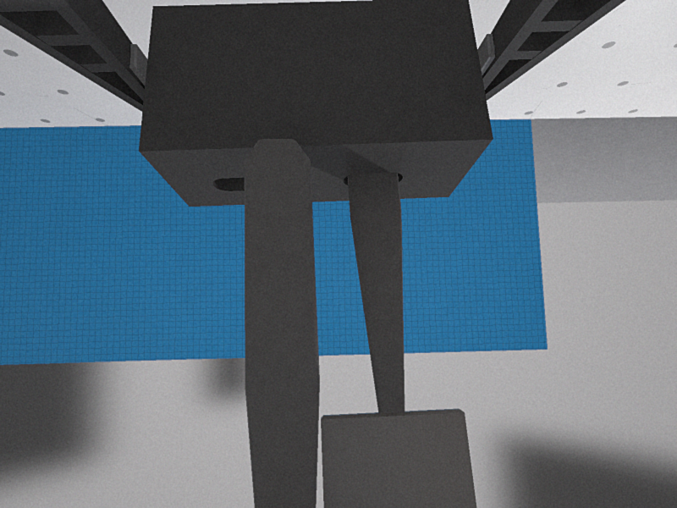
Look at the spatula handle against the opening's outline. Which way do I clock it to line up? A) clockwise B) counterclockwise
B
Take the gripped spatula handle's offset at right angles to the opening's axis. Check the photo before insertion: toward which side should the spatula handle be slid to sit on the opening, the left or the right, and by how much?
The left, 7 mm
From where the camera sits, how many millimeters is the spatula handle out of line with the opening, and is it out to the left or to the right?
7 mm, to the right
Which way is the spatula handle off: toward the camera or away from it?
Toward the camera, 22 mm.
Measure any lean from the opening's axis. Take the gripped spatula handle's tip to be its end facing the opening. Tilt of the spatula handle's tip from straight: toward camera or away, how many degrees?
Toward, 3°
